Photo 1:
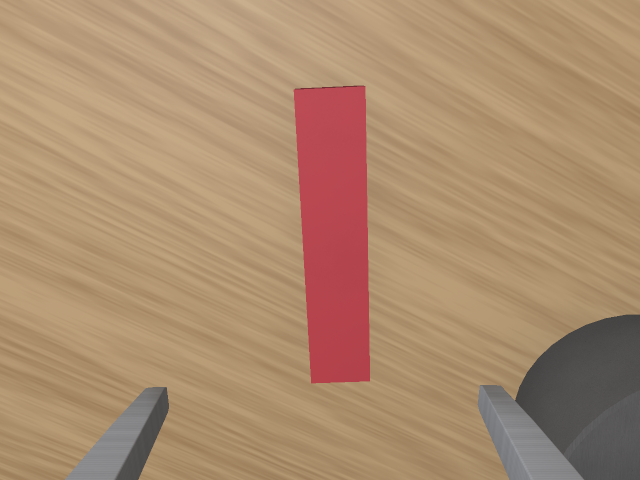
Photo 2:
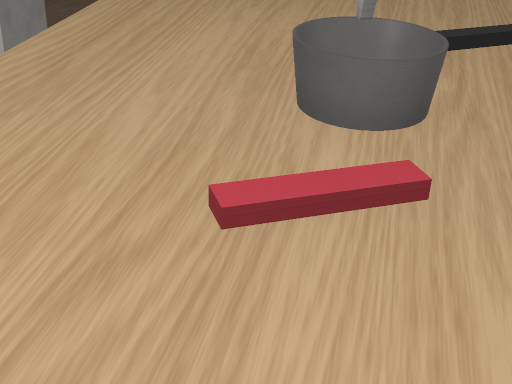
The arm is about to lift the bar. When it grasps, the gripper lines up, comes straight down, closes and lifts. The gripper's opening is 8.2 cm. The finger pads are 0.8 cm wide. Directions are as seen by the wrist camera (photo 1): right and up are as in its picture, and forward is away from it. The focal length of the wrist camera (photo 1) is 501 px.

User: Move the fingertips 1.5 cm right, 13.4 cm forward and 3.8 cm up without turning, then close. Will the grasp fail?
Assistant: No

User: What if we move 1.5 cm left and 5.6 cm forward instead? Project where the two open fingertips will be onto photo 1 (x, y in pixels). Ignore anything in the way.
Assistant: (173, 350) and (391, 348)

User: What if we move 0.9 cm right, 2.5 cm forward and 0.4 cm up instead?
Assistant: (221, 359) and (481, 357)

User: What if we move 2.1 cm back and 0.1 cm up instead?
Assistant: (139, 423) and (508, 421)

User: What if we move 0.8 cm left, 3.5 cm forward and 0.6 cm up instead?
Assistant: (174, 347) and (420, 345)
